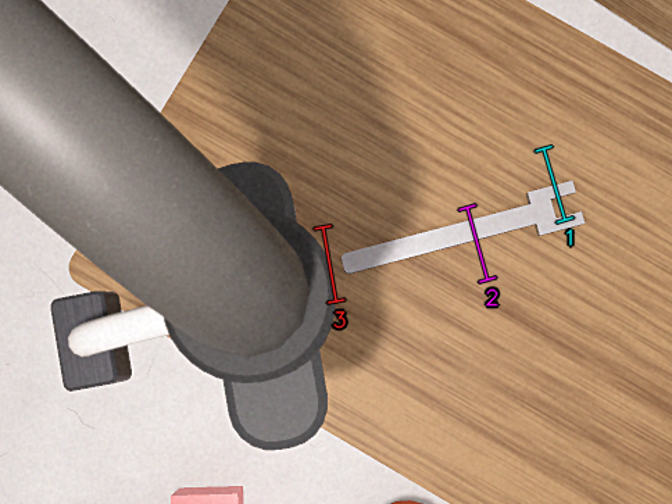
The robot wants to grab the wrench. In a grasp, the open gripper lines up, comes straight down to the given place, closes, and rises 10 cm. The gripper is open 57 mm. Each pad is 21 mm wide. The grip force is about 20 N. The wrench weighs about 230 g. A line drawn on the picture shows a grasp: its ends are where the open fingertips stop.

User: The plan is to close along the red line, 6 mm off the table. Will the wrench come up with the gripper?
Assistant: No
